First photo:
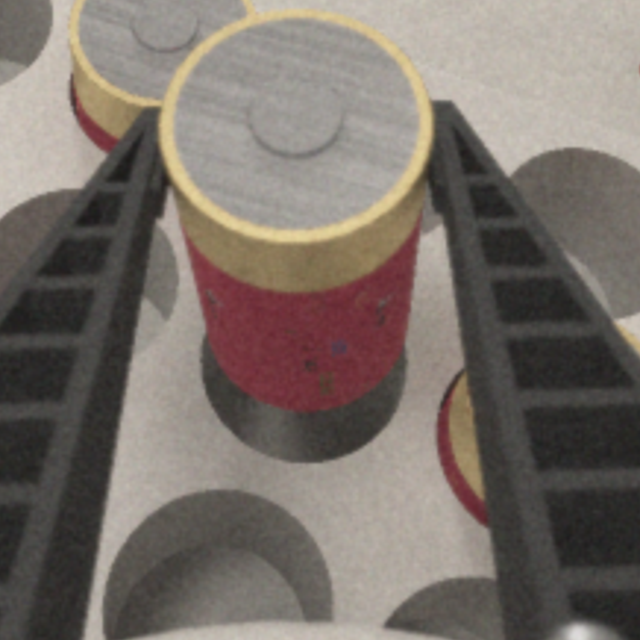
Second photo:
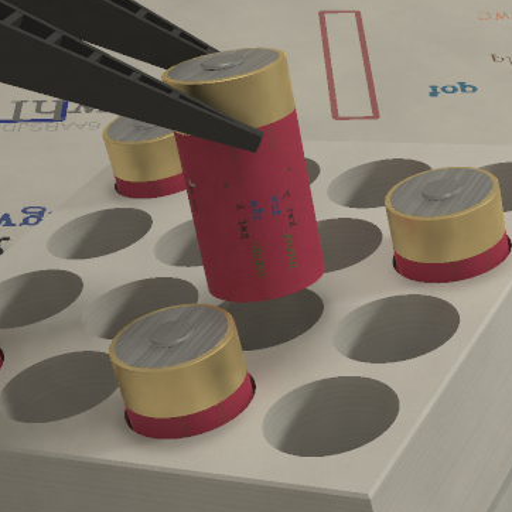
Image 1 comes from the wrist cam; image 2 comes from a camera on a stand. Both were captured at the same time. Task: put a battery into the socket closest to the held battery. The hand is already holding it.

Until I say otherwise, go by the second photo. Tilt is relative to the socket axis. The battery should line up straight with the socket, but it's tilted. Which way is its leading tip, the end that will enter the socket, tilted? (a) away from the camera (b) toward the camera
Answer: b
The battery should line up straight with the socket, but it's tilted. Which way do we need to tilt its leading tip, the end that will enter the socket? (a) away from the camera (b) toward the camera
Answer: a
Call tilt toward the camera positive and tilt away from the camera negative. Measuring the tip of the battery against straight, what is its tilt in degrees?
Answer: +7°
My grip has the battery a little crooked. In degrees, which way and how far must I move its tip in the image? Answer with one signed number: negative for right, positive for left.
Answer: -2°
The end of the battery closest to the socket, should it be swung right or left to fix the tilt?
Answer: It should be swung right.
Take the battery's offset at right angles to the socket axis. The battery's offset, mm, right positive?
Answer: 4 mm
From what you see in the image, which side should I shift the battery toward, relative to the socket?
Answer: The left
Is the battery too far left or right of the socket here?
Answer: right
